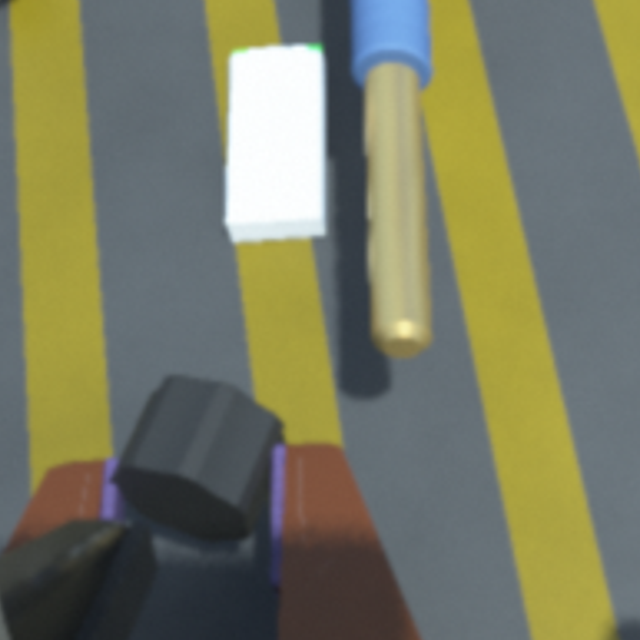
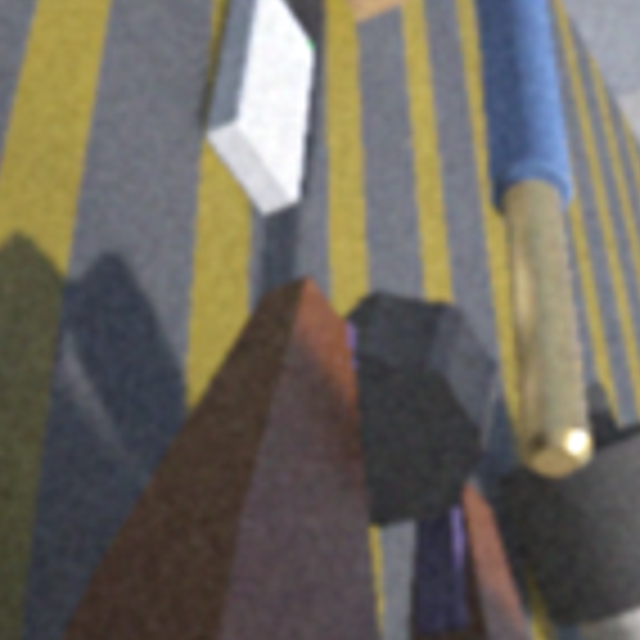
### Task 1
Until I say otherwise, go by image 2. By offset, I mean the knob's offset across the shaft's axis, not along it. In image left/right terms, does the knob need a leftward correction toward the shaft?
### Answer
No
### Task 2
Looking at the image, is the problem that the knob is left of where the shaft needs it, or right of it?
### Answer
It's left of it.
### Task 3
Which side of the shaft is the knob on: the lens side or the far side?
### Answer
the lens side
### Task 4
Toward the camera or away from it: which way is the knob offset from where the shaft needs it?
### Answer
Toward
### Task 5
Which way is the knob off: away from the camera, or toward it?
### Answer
toward
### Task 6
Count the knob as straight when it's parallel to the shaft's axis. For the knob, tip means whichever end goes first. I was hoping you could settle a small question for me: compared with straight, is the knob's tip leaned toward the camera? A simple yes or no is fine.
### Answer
No
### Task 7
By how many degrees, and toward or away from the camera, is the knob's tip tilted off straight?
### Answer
19 degrees, away from the camera.
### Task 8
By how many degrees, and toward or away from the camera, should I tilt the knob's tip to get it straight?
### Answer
19 degrees, toward the camera.
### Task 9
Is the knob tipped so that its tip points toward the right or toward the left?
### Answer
Its tip points toward the right.
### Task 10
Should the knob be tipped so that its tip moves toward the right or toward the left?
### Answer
Its tip should move toward the left.
